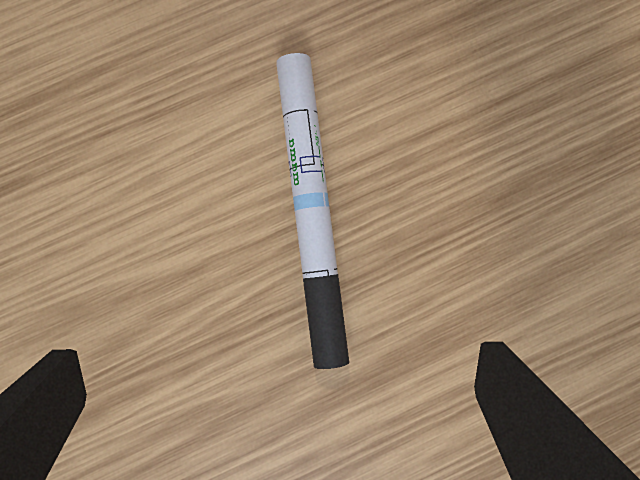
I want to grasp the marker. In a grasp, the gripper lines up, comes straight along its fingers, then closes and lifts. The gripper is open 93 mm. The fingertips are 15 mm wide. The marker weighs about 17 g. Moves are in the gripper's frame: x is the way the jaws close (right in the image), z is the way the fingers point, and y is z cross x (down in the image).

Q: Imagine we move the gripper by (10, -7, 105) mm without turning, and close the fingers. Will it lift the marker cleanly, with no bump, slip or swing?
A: No.

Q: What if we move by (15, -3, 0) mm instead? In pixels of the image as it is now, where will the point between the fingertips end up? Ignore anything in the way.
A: (346, 356)

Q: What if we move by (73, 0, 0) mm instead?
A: (586, 363)

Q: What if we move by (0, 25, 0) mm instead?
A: (285, 450)

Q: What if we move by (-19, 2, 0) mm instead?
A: (200, 377)
